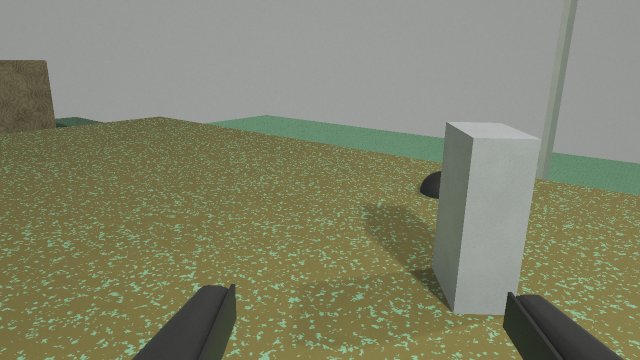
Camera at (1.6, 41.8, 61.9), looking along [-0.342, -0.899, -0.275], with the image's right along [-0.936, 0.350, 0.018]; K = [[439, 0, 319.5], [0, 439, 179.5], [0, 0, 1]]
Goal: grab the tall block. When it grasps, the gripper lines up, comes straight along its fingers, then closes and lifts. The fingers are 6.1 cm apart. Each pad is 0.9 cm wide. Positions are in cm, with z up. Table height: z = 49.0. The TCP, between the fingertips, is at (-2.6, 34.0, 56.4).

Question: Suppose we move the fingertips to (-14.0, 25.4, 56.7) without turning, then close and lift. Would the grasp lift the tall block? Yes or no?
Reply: Yes

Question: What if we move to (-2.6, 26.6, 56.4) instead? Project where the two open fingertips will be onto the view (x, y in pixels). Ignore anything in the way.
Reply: (201, 201) and (362, 205)

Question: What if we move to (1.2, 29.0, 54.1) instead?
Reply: (87, 306) and (281, 311)
